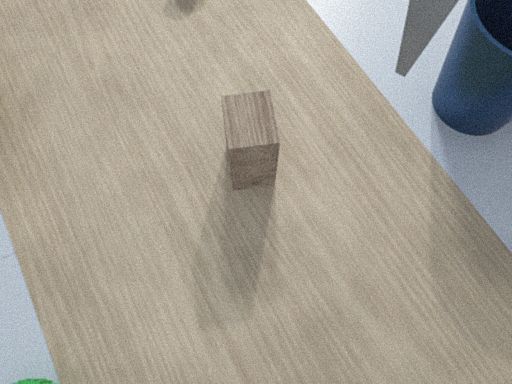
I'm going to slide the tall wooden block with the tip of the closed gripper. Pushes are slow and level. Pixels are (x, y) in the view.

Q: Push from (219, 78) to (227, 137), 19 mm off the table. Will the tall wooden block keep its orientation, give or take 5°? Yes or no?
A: No
